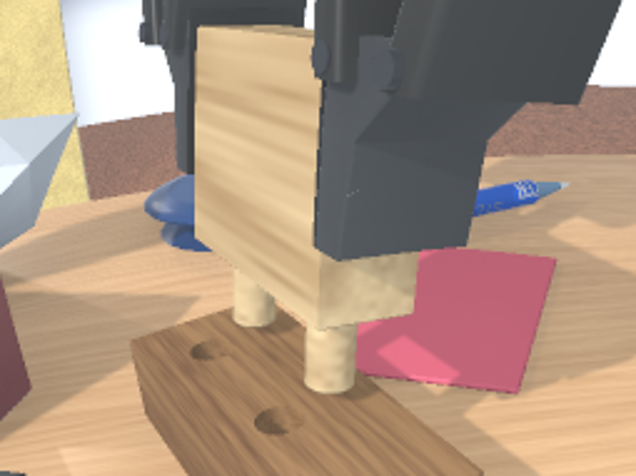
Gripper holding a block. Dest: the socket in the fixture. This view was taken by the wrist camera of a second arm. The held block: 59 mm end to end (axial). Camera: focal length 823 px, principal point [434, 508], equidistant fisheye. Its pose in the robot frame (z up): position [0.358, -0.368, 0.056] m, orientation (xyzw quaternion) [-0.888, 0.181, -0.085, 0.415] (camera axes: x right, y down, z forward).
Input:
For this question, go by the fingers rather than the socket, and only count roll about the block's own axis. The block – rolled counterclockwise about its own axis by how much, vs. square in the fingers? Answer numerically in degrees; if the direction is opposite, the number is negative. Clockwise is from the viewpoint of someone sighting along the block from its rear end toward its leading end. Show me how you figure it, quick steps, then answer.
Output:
Across its leading end, its midline runs from [269, 354] to [308, 346]
Square in the fingers, that would run from [269, 354] to [308, 346]
So it's rolled about 0°
So: 0
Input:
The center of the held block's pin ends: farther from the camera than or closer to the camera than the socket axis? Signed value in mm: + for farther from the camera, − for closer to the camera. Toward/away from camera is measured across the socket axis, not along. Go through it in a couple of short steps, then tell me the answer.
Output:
Leading end at [289, 350], socket at [243, 381]
Gap along the axis ≈ 3.6 mm
Pushed straight in, it lands at [290, 366]
Its miss has a component of 8.4 px farther from the camera
Scale that way ≈ 2.62 px/mm
Offset = 8.4 / 2.62 = 3.2 mm
So: 3.2
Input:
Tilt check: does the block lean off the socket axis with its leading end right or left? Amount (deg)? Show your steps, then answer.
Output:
Leading end at [289, 350]
50 mm back along its center line: [298, 82]
If it were straight, that would be at [265, 85]
The difference has a component of 35.0 px right
At about 6.11 px/mm, that's 35.0 / 6.11 = 5.7 mm
Its rear end leans asin(5.7 / 50) = 7° that way, so its leading end points left
So: 7° left
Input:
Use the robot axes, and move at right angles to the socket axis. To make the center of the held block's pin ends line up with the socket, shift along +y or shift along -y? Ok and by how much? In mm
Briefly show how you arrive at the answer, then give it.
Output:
Move right ≈ -9.3 mm, along [0.99, -0.17, 0.00]
Move farther from the camera ≈ -3.2 mm, along [0.17, 0.99, 0.00]
y: -9.3 × -0.17 + -3.2 × 0.99 = -1.6 mm
So: 1.6 mm -y
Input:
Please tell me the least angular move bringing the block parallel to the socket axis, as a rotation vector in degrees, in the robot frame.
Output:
[2, -7, 0]
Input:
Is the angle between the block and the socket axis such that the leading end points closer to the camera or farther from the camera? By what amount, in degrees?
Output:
3° closer
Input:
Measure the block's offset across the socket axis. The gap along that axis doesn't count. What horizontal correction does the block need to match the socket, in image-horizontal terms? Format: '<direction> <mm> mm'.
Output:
left 9.3 mm
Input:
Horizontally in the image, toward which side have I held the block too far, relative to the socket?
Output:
The right.
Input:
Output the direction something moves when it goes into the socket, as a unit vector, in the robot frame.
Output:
[0.00, 0.00, -1.00]
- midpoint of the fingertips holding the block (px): [298, 197]
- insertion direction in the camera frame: [0.00, 0.77, 0.64]
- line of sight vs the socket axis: 60°
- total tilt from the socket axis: 7°
